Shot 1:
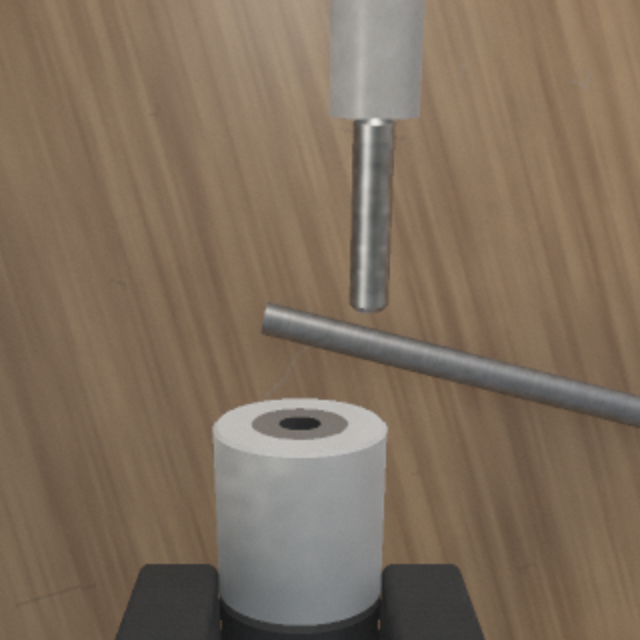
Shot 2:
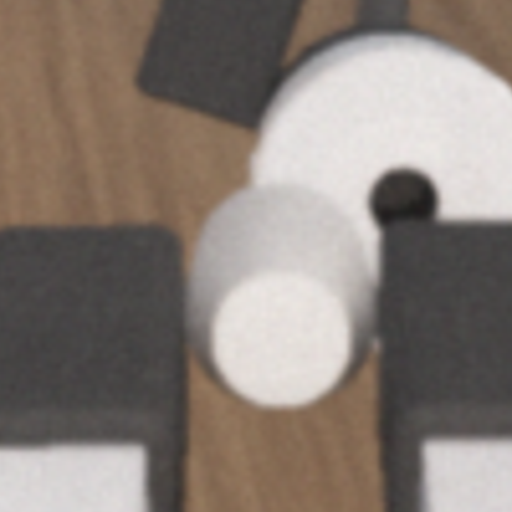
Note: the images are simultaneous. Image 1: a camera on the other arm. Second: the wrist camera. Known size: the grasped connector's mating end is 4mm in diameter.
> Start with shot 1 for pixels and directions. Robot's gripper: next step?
Move the grasped connector 6.9 mm left and 2.7 mm closer to the camera. Then guide it straight in.
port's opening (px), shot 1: (300, 423)
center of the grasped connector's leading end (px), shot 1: (368, 310)
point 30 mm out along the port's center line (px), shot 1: (300, 108)
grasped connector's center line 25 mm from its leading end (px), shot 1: (376, 31)
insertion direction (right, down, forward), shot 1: [0.00, 0.88, 0.47]
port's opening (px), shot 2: (404, 202)
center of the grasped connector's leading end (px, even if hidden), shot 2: (279, 226)
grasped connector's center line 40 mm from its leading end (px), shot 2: (281, 335)
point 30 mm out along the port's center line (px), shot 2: (432, 266)
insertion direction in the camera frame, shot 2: [0.01, -0.16, 0.99]
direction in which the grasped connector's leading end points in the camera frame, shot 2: [0.01, -0.16, 0.99]
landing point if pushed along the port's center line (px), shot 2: (279, 205)
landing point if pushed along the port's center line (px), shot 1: (365, 416)
